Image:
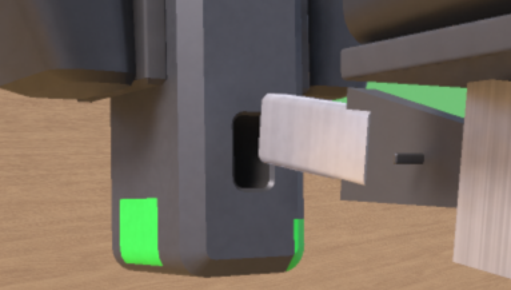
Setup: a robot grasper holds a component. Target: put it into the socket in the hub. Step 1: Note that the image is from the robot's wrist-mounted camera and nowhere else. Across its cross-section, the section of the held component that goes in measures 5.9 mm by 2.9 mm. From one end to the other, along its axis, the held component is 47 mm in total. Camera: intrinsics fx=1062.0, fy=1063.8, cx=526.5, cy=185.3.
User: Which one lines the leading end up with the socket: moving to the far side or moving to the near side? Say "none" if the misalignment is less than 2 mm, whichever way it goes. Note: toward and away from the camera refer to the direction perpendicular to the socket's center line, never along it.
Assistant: none
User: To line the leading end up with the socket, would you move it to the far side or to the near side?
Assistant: near side
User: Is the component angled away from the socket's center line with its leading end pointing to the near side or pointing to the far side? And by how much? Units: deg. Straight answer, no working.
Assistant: near side, 0.7°
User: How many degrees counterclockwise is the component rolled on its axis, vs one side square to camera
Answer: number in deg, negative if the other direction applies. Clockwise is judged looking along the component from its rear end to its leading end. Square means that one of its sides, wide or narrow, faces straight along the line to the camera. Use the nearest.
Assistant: 8.3
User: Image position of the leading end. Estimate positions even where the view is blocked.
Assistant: [274, 128]
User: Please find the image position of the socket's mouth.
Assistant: [253, 151]
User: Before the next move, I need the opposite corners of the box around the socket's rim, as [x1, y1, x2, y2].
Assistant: [234, 114, 271, 188]
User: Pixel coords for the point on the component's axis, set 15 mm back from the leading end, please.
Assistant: [380, 148]
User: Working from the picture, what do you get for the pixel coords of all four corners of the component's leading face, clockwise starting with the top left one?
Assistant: [261, 93], [291, 94], [287, 162], [257, 162]
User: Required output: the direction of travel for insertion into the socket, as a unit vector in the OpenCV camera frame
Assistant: [-0.68, 0.02, 0.73]
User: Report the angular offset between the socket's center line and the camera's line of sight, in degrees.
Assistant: 28.5°
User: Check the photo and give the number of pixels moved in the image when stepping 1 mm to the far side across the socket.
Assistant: 10.5
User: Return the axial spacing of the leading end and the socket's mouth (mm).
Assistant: 3 mm
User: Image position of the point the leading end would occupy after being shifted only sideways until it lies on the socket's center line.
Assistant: [268, 150]
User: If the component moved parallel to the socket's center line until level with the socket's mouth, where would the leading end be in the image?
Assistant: [259, 130]
